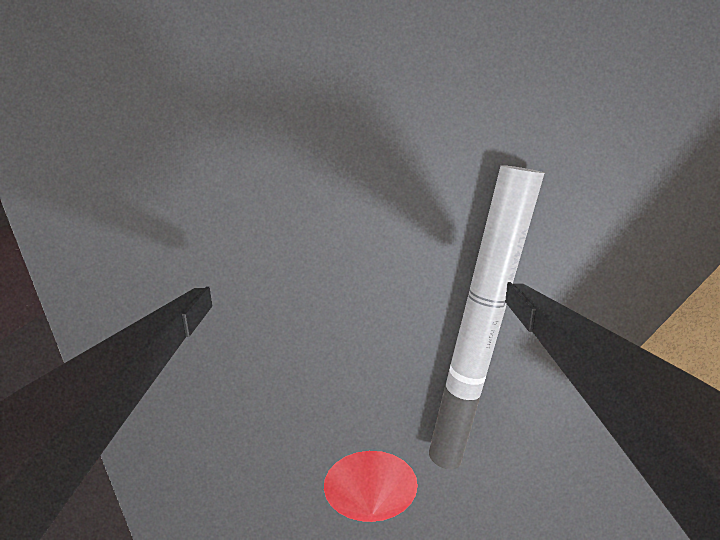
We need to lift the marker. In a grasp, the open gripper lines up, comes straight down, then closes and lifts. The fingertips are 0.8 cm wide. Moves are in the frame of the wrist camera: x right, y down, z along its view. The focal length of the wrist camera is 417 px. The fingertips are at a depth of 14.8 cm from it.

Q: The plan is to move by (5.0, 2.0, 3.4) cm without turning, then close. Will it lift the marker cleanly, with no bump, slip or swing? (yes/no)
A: yes
